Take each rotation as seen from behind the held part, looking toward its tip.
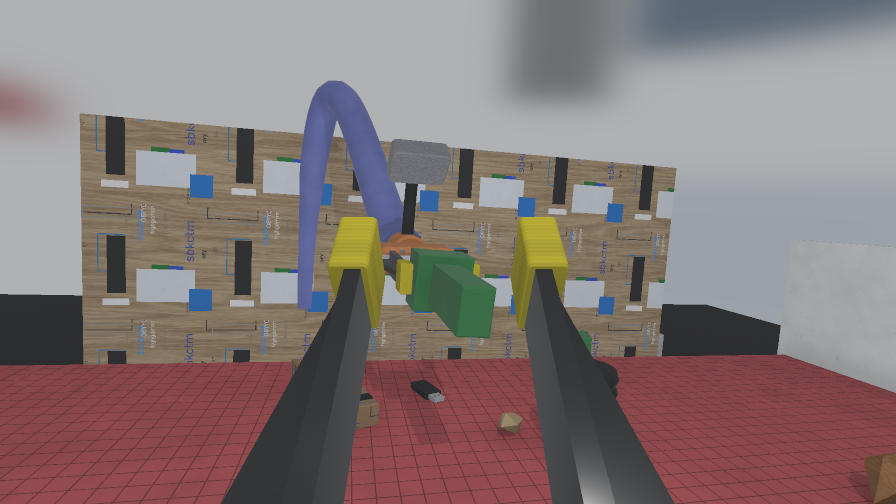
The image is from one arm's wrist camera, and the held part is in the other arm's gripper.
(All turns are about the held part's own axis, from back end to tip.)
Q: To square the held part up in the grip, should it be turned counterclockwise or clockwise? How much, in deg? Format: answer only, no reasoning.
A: 3° clockwise
